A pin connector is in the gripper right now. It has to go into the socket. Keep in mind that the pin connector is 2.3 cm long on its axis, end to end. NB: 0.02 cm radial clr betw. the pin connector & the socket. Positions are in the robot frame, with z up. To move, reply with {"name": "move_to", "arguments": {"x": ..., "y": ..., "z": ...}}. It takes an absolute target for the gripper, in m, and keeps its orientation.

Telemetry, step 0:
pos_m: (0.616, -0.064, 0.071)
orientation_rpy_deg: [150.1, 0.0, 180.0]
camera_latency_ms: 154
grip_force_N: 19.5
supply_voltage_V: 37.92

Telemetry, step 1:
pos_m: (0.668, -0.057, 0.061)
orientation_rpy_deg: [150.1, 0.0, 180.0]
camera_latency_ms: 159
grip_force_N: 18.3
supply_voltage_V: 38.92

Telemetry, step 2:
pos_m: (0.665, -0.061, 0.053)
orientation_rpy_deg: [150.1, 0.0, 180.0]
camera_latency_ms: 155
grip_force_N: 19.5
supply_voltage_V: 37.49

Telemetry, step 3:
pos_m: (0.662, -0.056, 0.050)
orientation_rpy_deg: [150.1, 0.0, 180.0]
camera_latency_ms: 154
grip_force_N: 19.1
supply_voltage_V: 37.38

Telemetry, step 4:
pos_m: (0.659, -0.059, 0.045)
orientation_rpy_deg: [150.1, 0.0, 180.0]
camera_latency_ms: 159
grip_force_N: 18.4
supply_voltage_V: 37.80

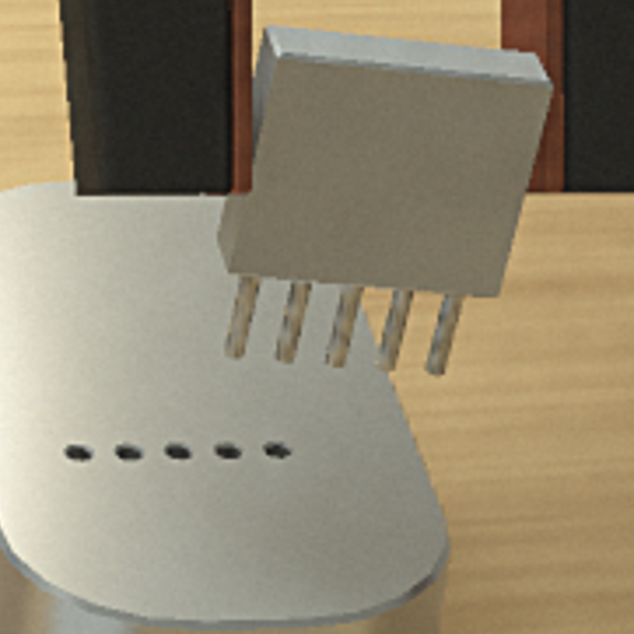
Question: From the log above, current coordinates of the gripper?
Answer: (0.659, -0.059, 0.045)

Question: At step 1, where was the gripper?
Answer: (0.668, -0.057, 0.061)

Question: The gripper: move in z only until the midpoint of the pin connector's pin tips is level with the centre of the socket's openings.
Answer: {"name": "move_to", "arguments": {"x": 0.659, "y": -0.059, "z": 0.033}}
